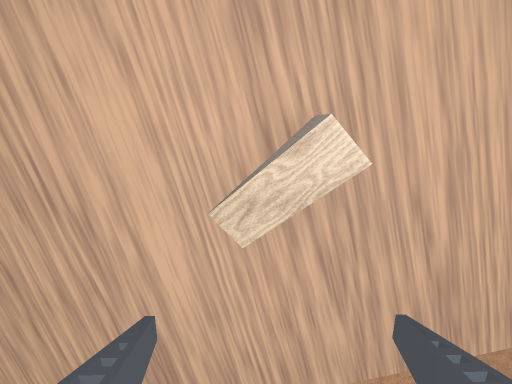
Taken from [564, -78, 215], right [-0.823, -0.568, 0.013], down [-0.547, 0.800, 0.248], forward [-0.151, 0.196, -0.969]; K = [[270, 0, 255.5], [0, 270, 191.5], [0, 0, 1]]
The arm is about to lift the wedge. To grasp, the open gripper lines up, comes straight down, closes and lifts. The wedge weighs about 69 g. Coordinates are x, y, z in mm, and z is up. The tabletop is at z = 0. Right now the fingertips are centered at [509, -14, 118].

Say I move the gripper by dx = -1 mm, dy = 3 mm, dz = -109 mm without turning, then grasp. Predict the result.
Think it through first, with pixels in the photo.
Open fingertips: [201, 233] and [324, 232]
Their height above the table: 9 mm
Way in: clear.
The fingers overlap it by 5 mm from their tips.
They meet a corner or a slope.
That's too steep for friction to hold.
Answer: It slips out of the fingers as they lift.
